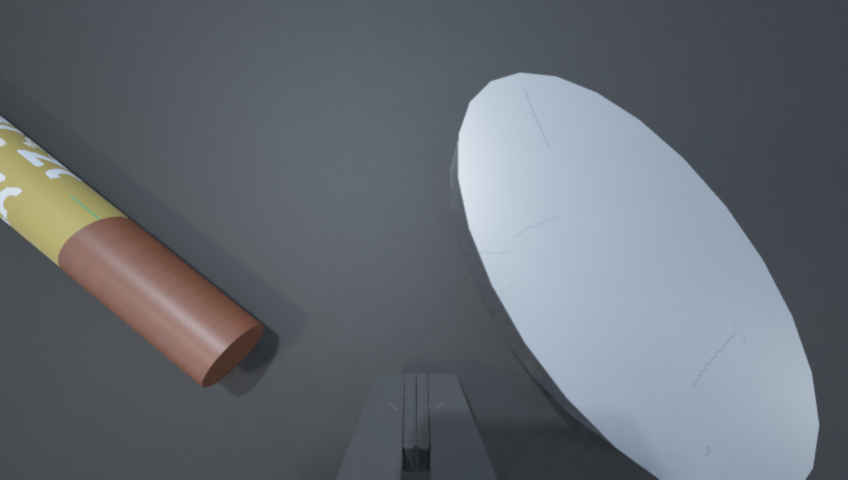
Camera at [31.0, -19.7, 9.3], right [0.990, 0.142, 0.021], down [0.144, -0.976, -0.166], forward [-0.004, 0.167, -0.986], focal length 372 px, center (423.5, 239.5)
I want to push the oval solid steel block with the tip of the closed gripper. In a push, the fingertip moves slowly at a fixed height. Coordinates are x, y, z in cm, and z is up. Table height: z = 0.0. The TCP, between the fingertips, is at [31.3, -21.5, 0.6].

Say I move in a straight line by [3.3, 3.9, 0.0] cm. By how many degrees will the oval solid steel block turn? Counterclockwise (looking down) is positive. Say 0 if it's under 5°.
-22

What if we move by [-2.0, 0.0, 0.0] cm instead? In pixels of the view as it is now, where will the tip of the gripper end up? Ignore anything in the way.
[326, 371]
